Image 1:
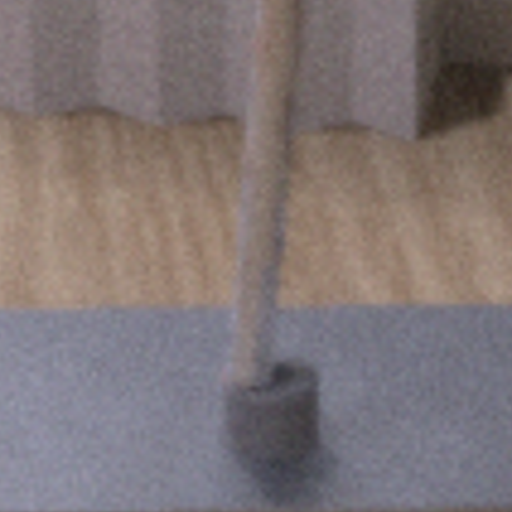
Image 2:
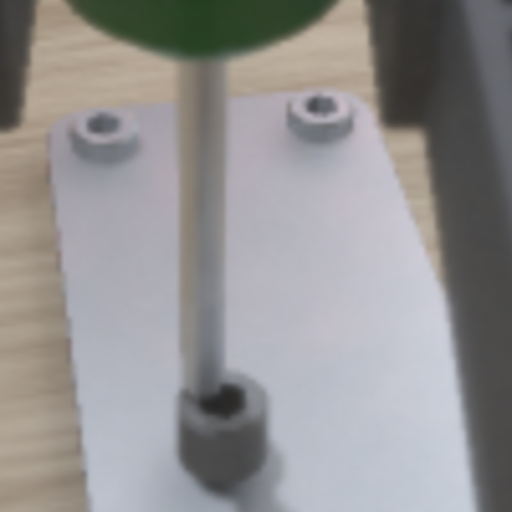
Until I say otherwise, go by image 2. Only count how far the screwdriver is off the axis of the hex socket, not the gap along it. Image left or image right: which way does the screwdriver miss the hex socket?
Image left
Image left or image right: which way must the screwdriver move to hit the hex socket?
Image right
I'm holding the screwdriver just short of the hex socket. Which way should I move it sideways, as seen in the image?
Right.
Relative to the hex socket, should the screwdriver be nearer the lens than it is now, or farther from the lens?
Nearer
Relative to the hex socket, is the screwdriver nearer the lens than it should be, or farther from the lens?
Farther
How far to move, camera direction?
1.4 mm toward the camera.
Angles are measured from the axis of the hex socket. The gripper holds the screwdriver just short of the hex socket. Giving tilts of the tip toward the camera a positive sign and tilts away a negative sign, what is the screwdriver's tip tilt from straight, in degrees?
-5°
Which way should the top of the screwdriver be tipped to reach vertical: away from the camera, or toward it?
away
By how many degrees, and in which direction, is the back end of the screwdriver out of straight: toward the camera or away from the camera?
5°, toward the camera
